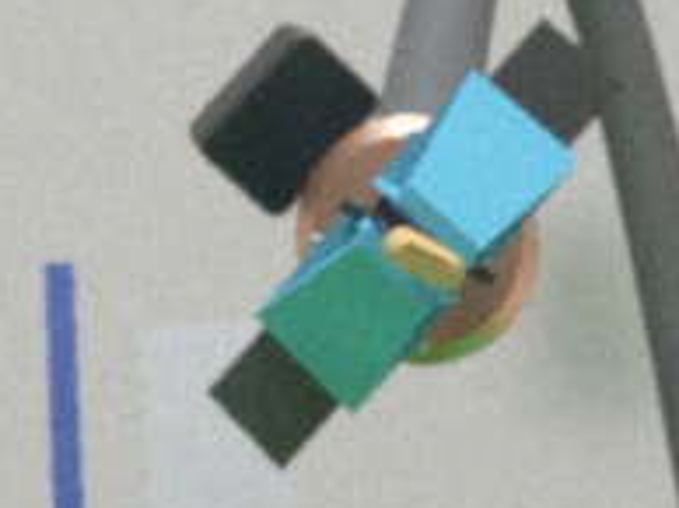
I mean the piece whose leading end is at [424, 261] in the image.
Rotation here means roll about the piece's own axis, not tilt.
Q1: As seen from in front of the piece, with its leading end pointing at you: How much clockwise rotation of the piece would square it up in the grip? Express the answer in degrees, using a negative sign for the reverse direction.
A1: 17
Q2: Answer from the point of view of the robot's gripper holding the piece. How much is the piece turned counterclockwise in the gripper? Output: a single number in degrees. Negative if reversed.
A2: -17
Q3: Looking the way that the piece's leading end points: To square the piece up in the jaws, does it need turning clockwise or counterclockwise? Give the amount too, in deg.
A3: 17 deg counterclockwise
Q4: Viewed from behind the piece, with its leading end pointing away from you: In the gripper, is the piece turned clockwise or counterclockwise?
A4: clockwise
